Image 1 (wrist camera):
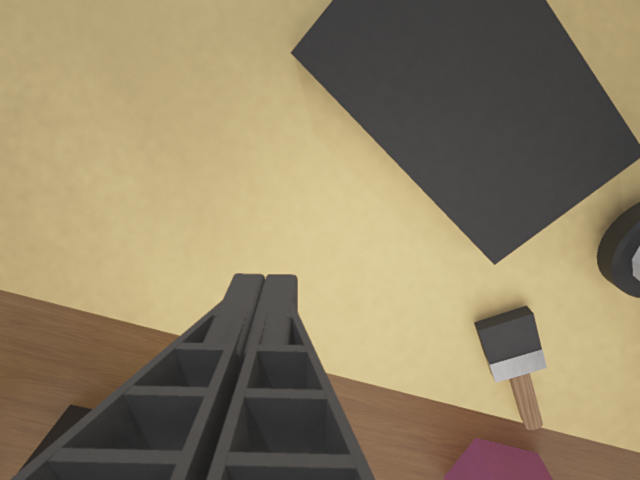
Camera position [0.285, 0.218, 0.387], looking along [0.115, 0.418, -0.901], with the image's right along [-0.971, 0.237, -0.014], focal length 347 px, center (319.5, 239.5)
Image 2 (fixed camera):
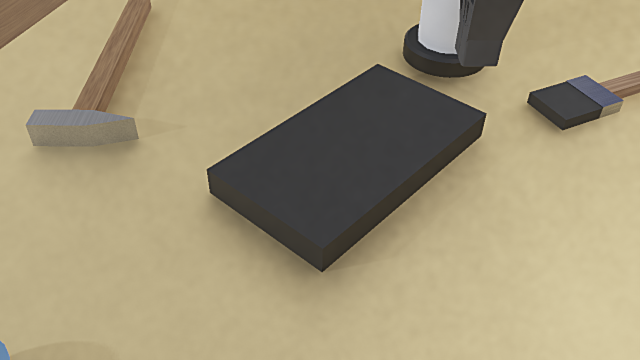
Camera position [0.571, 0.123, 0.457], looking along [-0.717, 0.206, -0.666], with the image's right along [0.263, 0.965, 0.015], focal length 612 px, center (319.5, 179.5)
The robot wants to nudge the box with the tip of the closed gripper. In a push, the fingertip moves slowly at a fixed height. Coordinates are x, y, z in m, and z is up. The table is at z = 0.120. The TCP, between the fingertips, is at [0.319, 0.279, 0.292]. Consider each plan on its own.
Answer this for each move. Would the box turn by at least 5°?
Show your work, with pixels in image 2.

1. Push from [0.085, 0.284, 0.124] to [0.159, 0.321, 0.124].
Center of mass: [354, 151]
Path: [342, 87] to [405, 125]
Looking along the push, its line passes 0.069 m left of the center of mass.
Pushing on the left turns it clockwise.
Answer: Yes

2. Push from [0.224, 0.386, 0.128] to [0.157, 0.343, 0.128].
Center of mass: [354, 151]
Path: [505, 155] to [427, 117]
Looking along the push, its line passes 0.089 m right of the center of mass.
Pushing on the right turns it counterclockwise.
Answer: Yes
